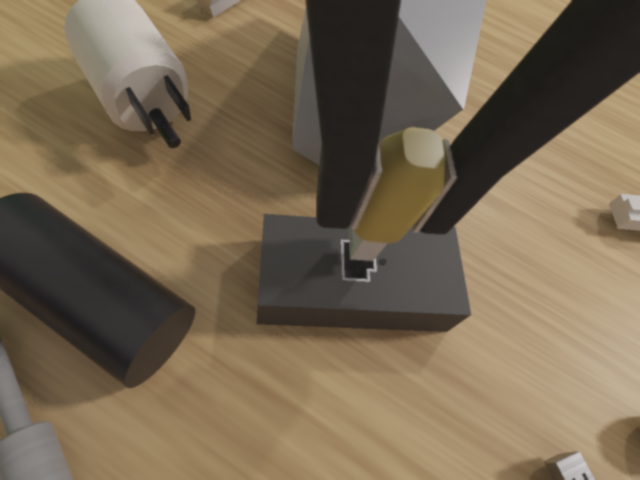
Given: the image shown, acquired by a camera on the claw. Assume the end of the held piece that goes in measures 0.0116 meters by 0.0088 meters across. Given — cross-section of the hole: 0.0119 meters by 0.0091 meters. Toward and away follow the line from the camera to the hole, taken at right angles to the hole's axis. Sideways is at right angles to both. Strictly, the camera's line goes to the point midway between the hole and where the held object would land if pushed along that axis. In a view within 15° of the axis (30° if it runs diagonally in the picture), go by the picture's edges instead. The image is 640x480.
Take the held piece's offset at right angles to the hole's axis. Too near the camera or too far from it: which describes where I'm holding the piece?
Too far from it.
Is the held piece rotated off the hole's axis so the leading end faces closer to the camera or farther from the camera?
Farther
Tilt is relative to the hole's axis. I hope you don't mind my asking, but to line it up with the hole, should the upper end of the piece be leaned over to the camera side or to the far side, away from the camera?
Far side
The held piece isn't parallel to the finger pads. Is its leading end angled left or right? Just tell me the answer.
Left
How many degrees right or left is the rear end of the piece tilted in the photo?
4° right.
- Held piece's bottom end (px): [360, 241]
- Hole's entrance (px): [355, 260]
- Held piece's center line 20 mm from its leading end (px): [383, 206]
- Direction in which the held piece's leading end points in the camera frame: [-0.19, 0.42, 0.89]
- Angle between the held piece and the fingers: 4°
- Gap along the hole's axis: 7.7 mm
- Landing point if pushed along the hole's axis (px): [354, 253]
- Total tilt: 4°
